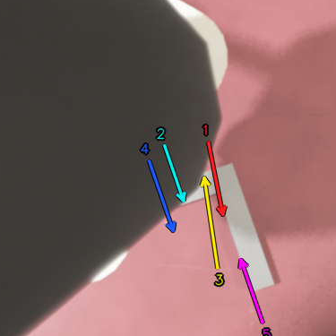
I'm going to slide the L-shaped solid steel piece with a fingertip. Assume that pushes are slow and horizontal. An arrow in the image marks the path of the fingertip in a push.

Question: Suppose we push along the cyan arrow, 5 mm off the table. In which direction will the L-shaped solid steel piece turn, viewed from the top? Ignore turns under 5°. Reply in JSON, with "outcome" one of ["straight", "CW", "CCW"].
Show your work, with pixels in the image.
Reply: The push goes from (164, 145) to (183, 200).
In the image, it goes mostly down.
The center of mass is at (223, 215).
The push's line passes left of the center of mass.
Pushing down, left of the center of mass, turns it counterclockwise.
Answer: {"outcome": "CCW"}
